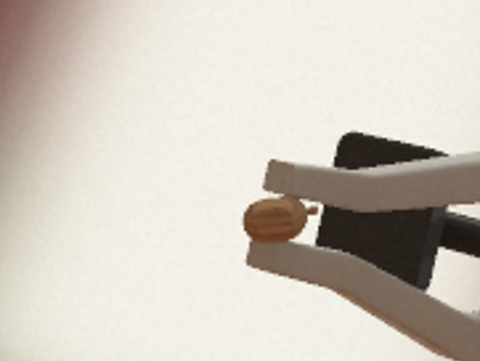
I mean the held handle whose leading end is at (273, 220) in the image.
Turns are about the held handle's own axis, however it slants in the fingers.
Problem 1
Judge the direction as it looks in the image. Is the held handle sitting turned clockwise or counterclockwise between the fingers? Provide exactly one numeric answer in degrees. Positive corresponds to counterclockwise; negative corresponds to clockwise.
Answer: 18
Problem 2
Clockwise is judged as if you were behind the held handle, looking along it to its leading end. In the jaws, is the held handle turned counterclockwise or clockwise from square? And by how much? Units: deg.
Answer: 18 degrees clockwise
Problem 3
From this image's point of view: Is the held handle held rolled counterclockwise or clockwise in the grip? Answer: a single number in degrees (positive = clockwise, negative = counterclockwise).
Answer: -18
